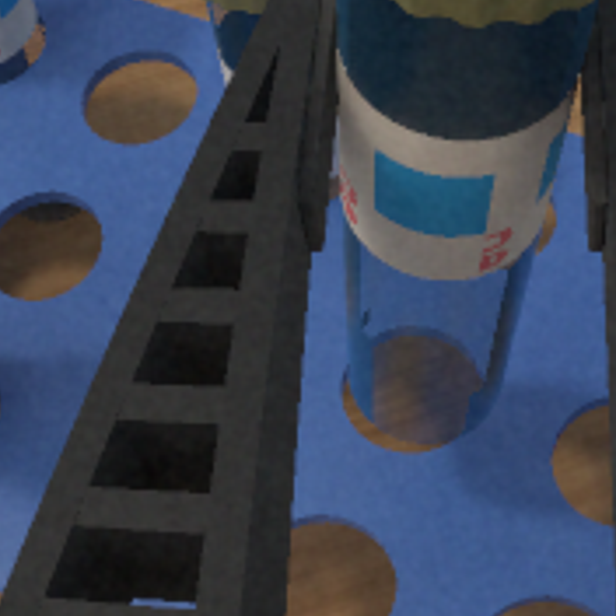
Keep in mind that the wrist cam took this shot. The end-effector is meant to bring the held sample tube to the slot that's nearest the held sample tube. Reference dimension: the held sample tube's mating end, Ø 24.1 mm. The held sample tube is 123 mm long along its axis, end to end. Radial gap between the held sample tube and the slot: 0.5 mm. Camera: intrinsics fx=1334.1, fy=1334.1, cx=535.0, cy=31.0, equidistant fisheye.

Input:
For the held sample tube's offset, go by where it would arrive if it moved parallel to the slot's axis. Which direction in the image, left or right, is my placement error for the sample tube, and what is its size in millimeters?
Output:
Right, 2.5 mm
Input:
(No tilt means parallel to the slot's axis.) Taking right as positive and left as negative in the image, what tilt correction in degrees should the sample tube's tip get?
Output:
4°
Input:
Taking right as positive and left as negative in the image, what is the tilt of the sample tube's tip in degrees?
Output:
-4°
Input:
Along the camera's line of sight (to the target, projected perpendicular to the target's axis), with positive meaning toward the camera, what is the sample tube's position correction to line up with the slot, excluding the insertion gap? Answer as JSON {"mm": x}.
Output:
{"mm": -10.3}
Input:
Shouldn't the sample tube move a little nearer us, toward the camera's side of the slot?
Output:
No
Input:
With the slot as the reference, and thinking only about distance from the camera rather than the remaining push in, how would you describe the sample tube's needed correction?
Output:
Further from the camera
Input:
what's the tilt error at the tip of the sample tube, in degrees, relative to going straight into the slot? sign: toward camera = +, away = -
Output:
-6°
